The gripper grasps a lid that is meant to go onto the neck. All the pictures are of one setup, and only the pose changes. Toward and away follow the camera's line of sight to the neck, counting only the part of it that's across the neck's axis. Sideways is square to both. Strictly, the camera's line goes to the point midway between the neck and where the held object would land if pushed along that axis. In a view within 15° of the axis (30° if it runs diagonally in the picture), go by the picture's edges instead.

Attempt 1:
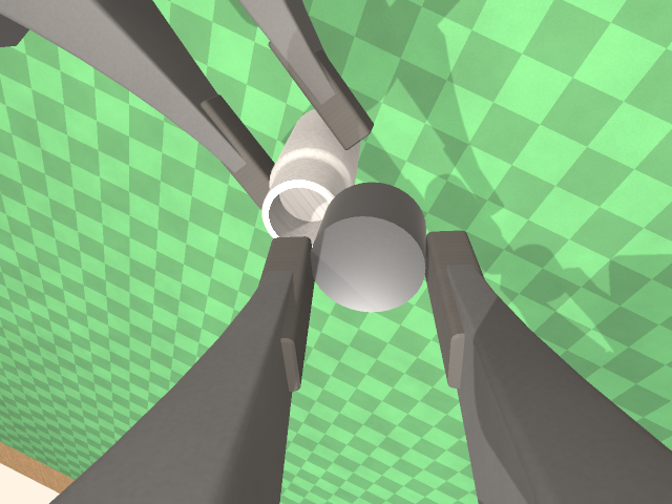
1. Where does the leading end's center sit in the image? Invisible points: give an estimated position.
[374, 228]

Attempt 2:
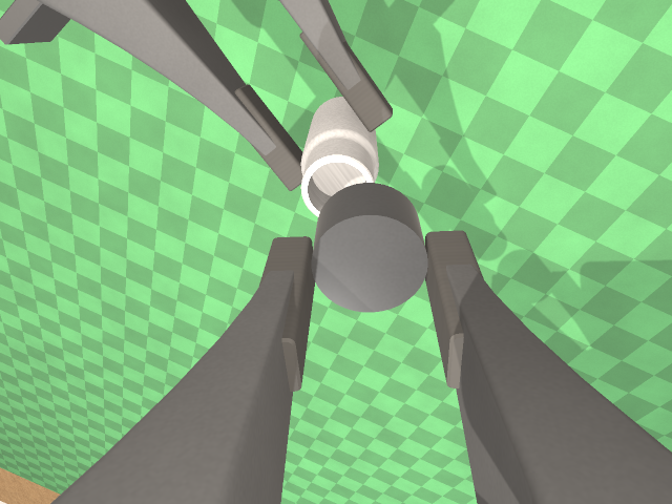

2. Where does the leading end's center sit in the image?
[367, 229]

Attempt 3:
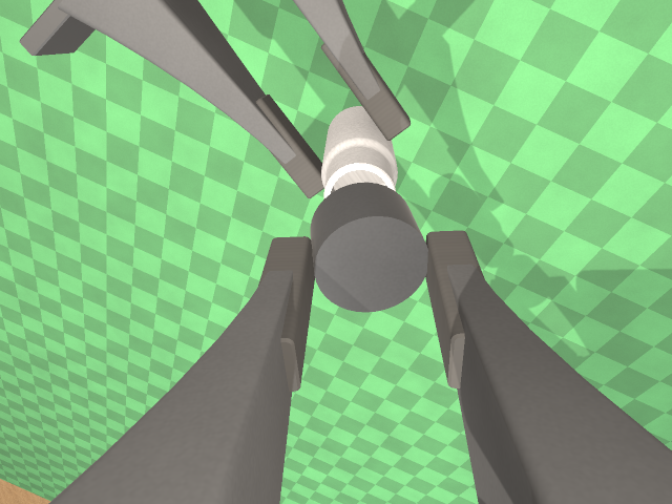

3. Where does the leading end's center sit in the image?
[361, 229]

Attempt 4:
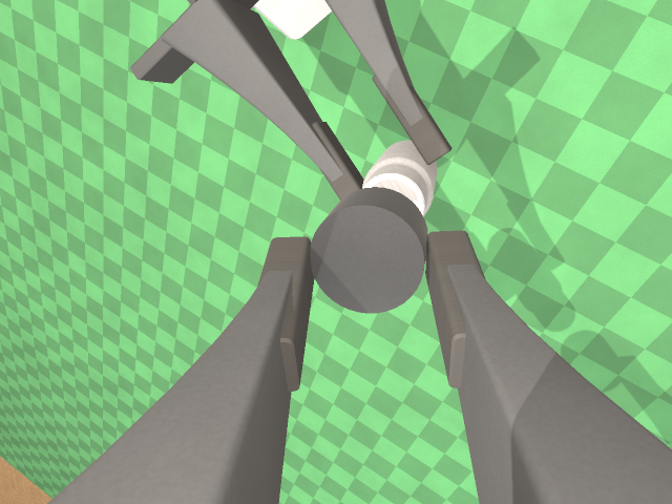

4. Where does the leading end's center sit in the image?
[376, 236]

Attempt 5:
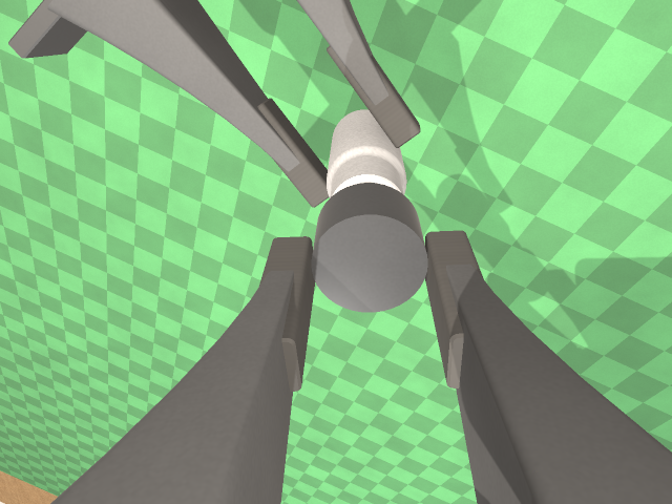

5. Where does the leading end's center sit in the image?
[368, 229]

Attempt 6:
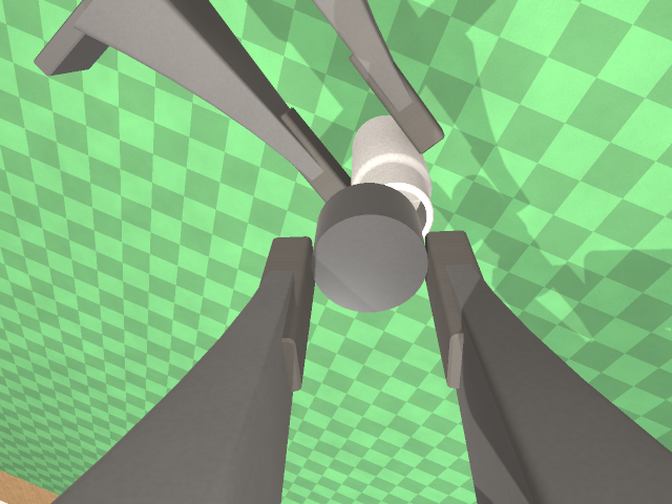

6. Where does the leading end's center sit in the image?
[368, 229]

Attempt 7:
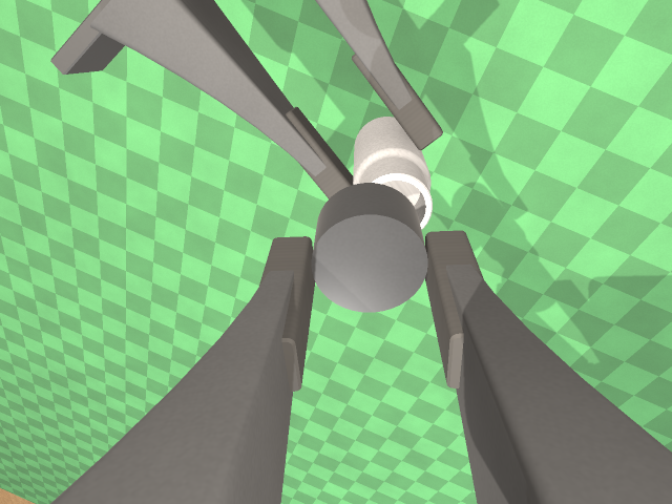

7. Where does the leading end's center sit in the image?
[368, 229]

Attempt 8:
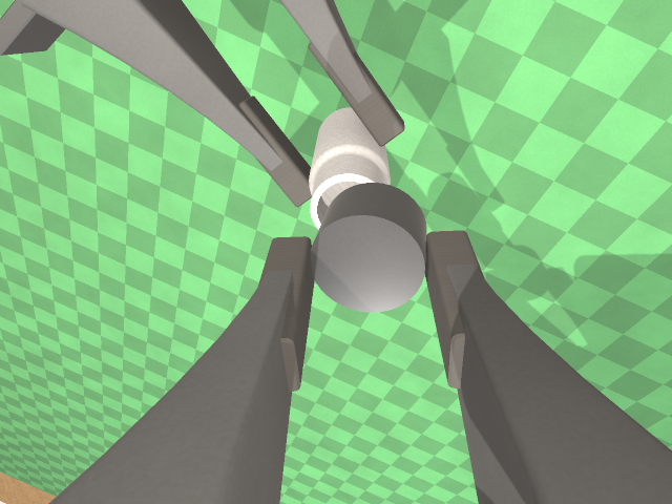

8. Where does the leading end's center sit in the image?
[374, 229]
